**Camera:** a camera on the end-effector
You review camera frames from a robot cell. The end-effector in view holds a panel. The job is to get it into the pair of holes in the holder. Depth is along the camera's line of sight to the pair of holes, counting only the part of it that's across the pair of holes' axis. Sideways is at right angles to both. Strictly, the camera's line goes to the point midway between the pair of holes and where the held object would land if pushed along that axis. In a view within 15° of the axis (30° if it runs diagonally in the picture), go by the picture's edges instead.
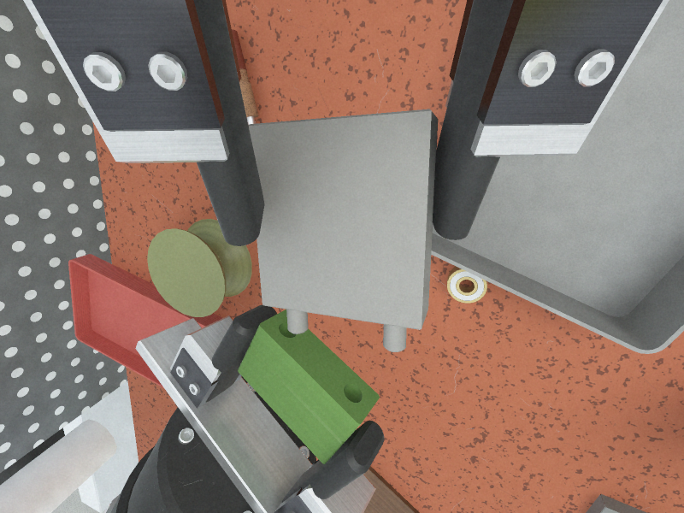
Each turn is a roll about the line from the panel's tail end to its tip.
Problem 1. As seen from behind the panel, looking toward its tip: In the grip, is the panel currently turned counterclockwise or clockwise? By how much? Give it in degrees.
clockwise, 24 degrees

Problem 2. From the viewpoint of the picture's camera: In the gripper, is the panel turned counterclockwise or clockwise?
clockwise
